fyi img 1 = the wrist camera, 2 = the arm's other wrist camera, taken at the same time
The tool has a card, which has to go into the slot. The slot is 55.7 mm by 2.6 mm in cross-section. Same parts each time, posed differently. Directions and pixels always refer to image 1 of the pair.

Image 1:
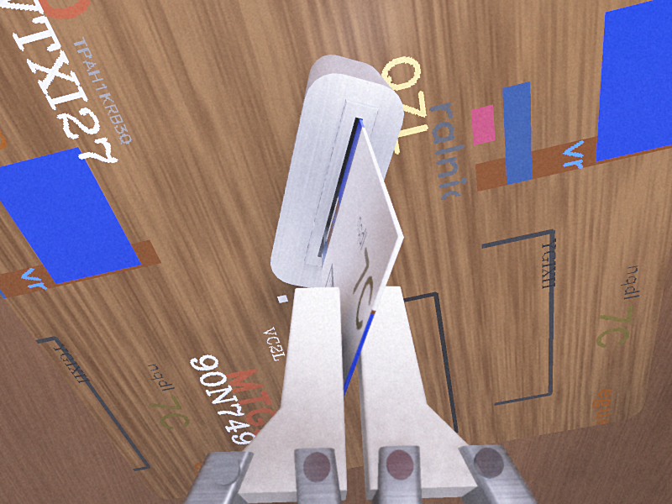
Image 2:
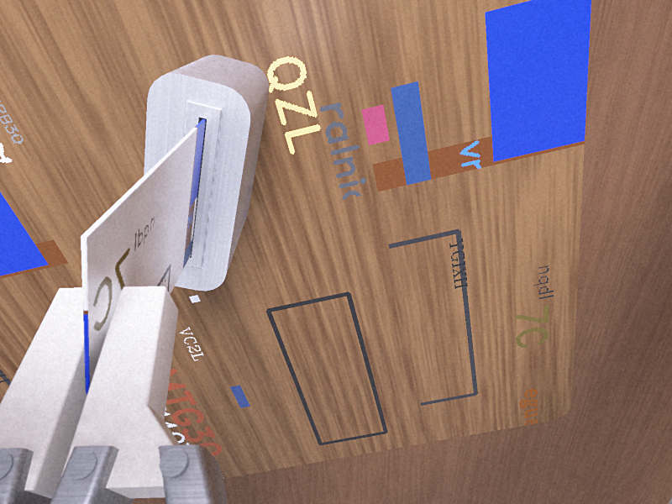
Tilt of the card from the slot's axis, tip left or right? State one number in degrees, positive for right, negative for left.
0
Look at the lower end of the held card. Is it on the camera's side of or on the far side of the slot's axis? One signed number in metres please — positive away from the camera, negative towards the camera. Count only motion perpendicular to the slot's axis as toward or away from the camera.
-0.0004
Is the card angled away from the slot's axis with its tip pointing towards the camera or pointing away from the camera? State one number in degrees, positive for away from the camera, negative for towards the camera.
0
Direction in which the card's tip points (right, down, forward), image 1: [-0.03, -0.49, 0.87]
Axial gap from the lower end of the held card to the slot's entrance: 0.0001 m

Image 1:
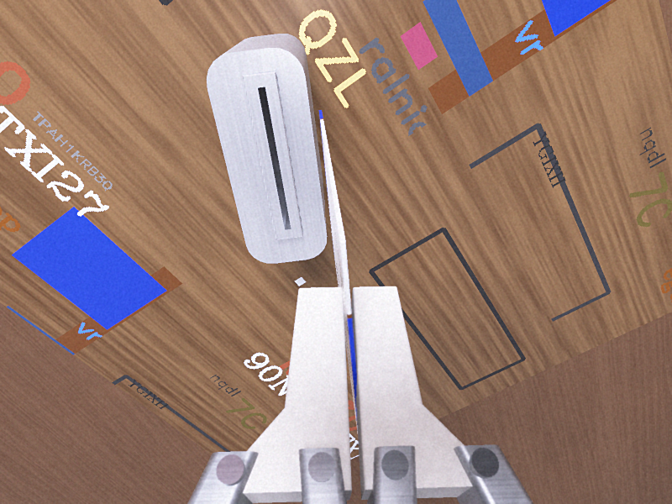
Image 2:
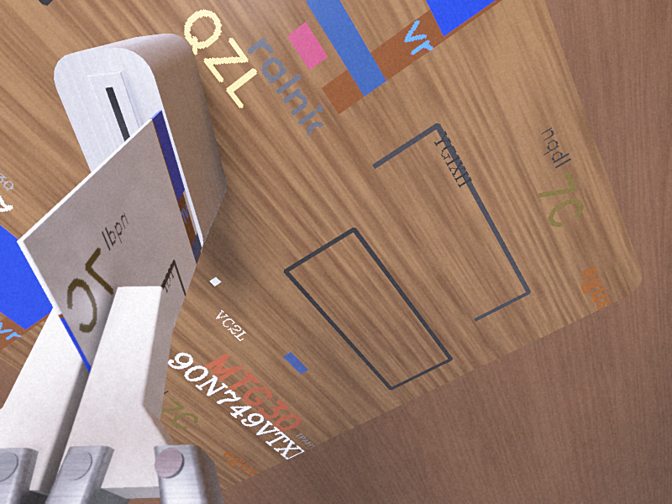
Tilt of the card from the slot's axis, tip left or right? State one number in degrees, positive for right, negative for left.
-1
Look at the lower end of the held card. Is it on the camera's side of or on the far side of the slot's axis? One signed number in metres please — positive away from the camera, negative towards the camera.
0.0028
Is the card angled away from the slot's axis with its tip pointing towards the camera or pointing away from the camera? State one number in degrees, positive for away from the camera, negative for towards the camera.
-1
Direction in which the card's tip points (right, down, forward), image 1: [-0.07, -0.52, 0.85]
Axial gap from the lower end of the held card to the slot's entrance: 0.0112 m
